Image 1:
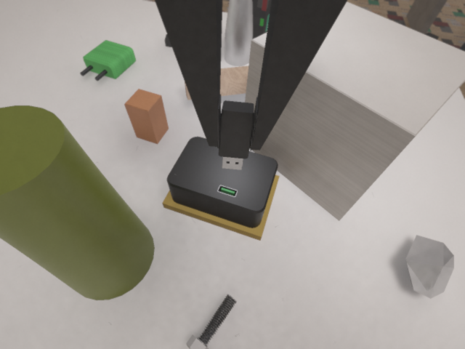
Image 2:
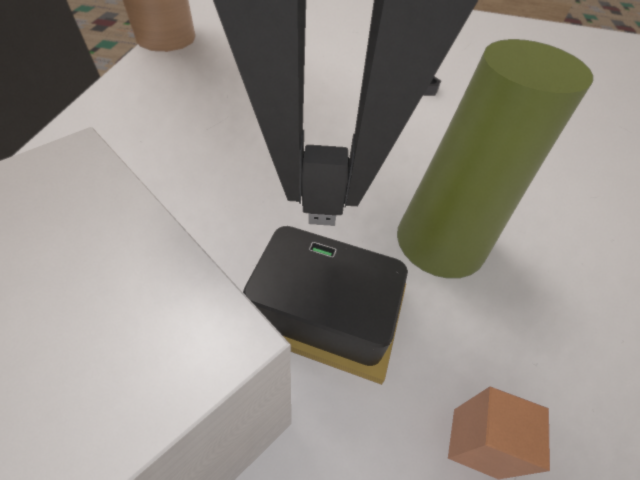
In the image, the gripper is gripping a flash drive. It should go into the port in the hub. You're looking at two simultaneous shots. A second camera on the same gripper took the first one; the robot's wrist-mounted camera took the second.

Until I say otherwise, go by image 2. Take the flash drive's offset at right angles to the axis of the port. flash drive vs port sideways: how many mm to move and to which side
1.8 mm, right
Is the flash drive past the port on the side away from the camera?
No
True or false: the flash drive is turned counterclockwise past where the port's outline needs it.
True
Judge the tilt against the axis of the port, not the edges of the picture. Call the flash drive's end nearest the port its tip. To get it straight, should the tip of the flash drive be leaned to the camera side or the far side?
Lean it 7° to the camera side.
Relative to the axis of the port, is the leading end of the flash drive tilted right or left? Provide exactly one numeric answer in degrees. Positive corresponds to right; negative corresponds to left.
1
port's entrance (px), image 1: [227, 191]
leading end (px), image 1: [232, 166]
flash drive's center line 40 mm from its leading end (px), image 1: [237, 111]
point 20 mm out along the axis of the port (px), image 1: [228, 174]
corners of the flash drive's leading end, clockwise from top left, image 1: [222, 163], [241, 164], [241, 170], [221, 168]
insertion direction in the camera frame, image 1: [-0.04, 0.57, 0.82]
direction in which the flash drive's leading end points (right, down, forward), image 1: [-0.08, 0.66, 0.74]
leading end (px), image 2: [322, 221]
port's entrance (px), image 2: [322, 249]
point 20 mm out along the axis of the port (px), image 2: [325, 224]
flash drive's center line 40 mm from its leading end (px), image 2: [325, 160]
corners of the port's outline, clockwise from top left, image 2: [313, 242], [335, 249], [332, 256], [309, 249]
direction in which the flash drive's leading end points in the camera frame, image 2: [-0.03, 0.50, 0.87]
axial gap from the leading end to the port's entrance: 25.2 mm
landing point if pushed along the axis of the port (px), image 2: [319, 253]
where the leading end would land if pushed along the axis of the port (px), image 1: [230, 188]
